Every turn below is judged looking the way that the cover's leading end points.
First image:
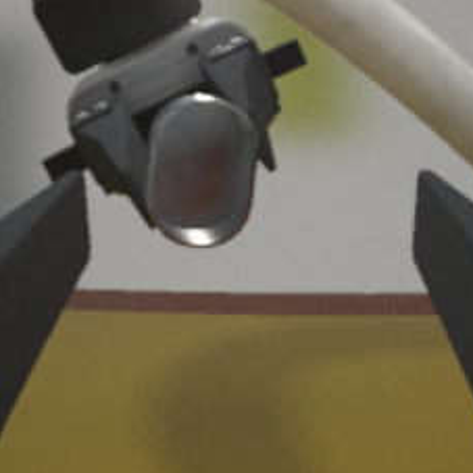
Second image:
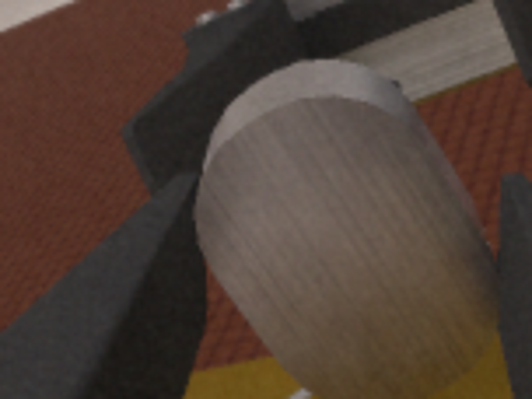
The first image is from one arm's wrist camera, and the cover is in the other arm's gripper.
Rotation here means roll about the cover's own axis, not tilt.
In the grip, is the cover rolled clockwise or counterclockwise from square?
counterclockwise
